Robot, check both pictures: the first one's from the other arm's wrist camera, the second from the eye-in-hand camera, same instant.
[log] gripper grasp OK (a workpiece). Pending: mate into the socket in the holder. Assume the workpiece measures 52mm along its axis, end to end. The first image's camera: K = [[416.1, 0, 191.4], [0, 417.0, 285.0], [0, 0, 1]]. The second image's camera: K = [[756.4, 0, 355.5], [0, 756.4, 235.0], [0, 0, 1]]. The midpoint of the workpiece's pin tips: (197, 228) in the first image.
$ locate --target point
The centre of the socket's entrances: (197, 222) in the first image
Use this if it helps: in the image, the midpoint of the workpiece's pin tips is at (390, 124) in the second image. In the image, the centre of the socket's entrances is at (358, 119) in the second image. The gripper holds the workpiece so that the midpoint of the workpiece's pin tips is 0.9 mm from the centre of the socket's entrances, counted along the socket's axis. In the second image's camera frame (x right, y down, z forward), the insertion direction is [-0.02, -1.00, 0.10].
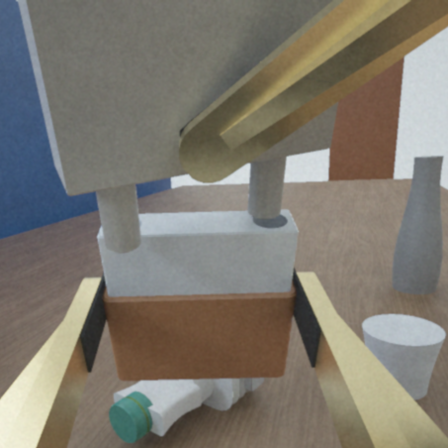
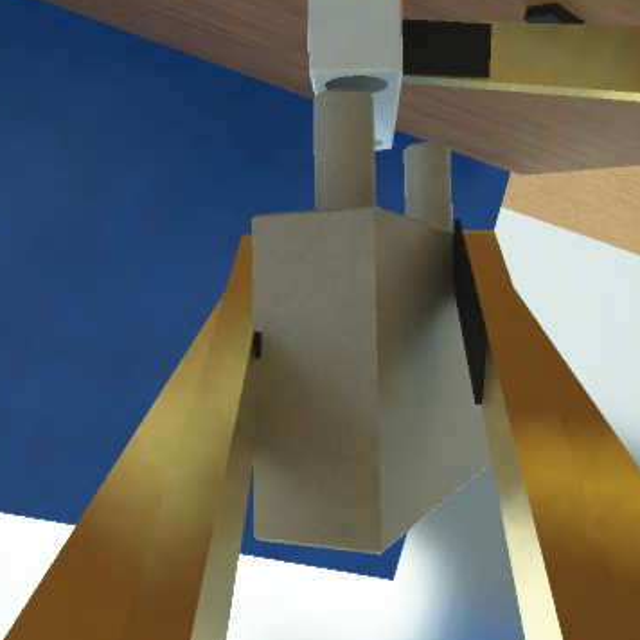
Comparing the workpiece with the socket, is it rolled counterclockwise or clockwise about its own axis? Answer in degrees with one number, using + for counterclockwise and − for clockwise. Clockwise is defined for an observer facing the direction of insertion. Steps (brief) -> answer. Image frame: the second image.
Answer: Across its leading end, its midline runs from (367, 127) to (414, 121)
Matched to the socket, that would run from (365, 125) to (415, 123)
So it's rolled about 22° counterclockwise
=> 22
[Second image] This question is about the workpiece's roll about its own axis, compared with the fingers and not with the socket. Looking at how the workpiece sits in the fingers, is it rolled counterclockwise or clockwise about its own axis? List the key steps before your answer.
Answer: Across its leading end, its midline runs from (367, 127) to (414, 121)
Square in the fingers, that would run from (365, 125) to (415, 123)
So it's rolled about 22° counterclockwise
=> Counterclockwise
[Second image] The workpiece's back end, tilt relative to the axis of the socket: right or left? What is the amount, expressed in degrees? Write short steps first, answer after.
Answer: Leading end at (390, 124)
50 mm back along its center line: (399, 477)
If it were straight, that would be at (398, 476)
The difference has a component of 1.0 px right
At about 7.2 px/mm, that's 1.0 / 7.2 = 0.1 mm
Its back end leans asin(0.1 / 50) = 0° that way
=> 0 degrees
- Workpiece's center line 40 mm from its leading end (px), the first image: (193, 9)
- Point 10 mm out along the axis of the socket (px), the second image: (359, 186)
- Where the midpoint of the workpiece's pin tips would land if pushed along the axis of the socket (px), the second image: (390, 118)
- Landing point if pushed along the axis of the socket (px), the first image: (197, 232)
